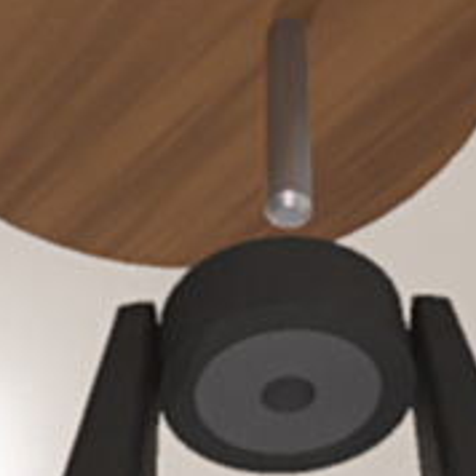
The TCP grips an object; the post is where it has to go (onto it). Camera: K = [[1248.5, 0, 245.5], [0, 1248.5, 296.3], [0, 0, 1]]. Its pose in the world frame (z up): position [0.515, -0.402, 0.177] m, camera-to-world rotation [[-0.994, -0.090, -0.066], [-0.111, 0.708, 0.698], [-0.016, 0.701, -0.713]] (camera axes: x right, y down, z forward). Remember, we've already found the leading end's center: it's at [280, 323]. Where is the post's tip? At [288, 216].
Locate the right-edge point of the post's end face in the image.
[302, 215]

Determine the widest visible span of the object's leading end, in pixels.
244 px

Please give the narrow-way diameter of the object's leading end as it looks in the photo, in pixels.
171 px

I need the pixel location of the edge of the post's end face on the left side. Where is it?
[274, 216]

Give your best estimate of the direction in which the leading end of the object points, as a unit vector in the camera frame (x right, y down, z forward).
[-0.05, -0.70, 0.72]

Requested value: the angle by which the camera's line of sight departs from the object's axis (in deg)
46°

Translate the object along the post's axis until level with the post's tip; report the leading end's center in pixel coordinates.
[280, 230]

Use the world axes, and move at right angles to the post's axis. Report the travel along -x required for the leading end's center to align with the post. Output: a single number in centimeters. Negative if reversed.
0.08

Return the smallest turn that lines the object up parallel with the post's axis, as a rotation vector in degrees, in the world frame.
[-1, 4, 0]

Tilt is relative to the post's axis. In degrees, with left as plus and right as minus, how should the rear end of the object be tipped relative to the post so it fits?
+4°

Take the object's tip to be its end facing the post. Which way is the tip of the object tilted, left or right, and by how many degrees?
Left, 4 degrees

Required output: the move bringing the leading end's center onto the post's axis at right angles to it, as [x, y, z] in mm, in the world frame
[-0.8, -2.6, 0.0]

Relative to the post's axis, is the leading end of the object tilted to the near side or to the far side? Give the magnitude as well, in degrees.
0°

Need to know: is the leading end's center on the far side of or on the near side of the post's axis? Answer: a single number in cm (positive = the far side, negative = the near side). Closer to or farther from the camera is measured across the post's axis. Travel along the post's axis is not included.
0.25
